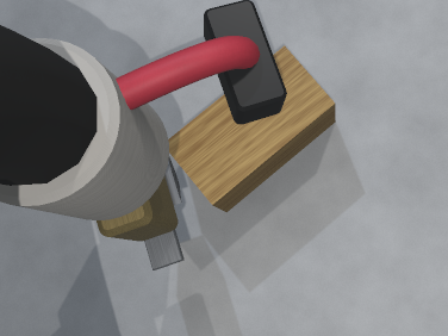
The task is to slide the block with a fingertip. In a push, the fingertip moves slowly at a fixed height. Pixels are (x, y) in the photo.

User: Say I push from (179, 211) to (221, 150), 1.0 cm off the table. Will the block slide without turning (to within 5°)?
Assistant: No.
